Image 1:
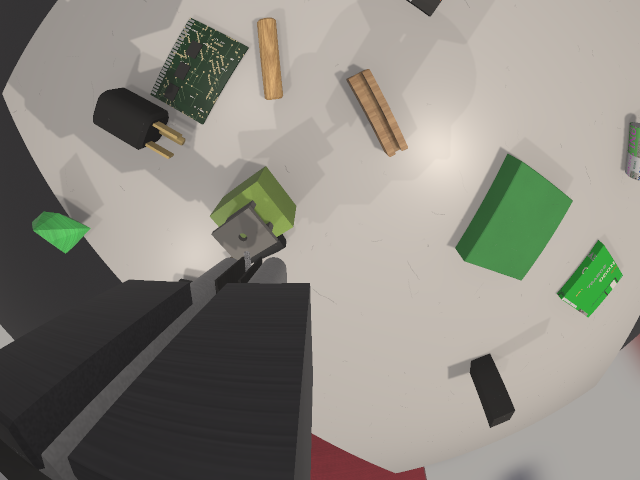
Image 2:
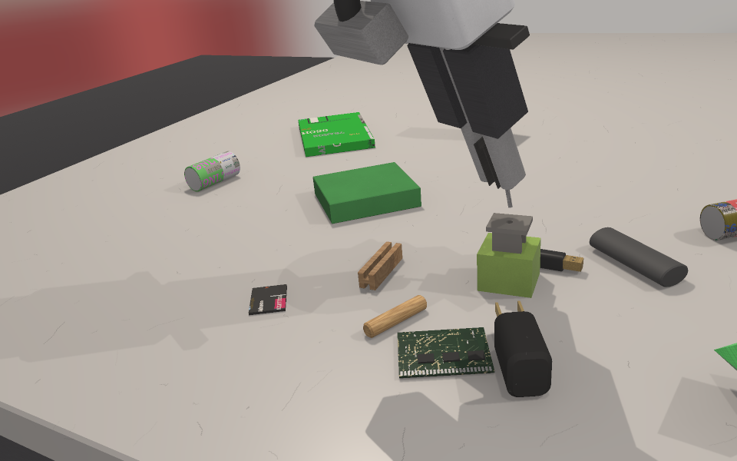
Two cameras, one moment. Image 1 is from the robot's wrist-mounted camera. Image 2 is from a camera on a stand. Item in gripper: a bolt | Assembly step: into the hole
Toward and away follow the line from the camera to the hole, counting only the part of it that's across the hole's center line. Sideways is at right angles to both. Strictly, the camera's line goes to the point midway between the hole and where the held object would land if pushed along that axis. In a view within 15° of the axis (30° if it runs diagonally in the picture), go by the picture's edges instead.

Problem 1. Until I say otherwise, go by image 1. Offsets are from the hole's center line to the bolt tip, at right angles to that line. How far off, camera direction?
2 mm too far from the camera.

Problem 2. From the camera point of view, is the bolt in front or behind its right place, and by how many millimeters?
Behind, 2 mm

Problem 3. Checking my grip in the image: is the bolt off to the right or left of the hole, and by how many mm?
Right, 5 mm

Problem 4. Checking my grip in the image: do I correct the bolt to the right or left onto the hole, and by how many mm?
Left, 5 mm

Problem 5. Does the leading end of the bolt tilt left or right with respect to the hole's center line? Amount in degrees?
left, 14.2 degrees

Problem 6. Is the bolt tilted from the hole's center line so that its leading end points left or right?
left

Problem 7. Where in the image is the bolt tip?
(246, 253)

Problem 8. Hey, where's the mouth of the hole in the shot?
(242, 237)

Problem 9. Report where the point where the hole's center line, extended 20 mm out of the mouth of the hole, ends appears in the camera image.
(233, 261)

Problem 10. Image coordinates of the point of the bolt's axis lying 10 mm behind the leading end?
(248, 266)

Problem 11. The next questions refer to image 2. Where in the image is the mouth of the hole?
(509, 221)

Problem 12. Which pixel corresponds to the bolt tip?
(510, 207)

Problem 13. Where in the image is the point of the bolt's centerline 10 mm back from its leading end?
(507, 192)

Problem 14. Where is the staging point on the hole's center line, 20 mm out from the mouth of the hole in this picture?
(509, 193)

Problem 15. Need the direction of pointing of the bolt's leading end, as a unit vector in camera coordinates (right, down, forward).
[0.22, 0.95, 0.21]

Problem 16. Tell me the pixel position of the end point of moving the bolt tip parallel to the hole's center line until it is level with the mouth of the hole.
(510, 218)

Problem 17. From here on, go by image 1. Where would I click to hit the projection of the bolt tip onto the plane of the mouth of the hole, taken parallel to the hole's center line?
(249, 244)
